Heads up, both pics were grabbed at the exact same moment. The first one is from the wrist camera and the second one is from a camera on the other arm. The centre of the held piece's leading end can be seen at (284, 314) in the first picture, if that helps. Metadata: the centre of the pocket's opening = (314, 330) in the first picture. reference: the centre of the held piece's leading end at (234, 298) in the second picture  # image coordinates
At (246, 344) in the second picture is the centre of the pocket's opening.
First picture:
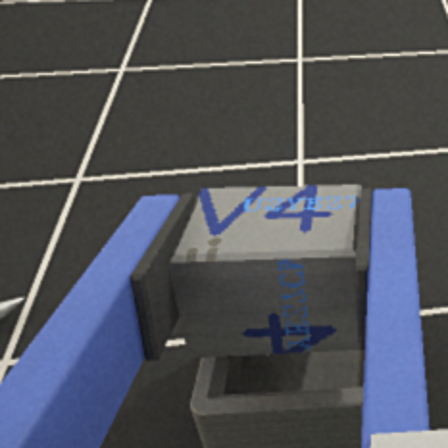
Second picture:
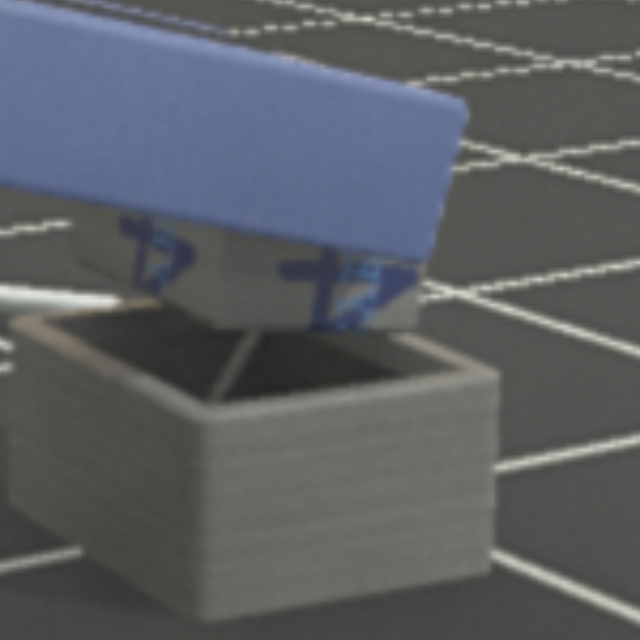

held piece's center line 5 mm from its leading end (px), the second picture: (243, 244)
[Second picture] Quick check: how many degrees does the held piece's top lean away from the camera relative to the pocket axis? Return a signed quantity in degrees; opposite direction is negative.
4.2
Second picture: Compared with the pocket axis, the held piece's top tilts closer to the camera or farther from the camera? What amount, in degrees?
4.2 degrees farther
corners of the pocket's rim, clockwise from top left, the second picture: (66, 322), (270, 295), (436, 367), (218, 398)
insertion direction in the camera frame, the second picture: [0.01, 0.95, 0.32]
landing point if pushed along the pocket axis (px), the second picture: (234, 329)
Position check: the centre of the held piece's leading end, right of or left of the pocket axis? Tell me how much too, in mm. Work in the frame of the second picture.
1.1 mm left
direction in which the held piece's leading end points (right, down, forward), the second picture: [-0.13, 0.96, 0.25]
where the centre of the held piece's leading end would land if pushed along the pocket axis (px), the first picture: (286, 324)
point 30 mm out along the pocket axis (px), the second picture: (251, 8)
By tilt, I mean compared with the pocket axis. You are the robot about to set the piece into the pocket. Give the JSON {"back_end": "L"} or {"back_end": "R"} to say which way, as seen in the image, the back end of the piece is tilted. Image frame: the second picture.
{"back_end": "R"}
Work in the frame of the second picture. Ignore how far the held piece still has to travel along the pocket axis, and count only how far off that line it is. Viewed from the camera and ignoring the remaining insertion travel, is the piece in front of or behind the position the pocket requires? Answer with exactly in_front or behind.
behind
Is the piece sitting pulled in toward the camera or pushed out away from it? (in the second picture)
Pushed out away from the camera, 5.3 mm.
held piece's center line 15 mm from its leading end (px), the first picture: (276, 246)
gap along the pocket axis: 2.9 mm
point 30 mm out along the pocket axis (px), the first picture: (298, 206)
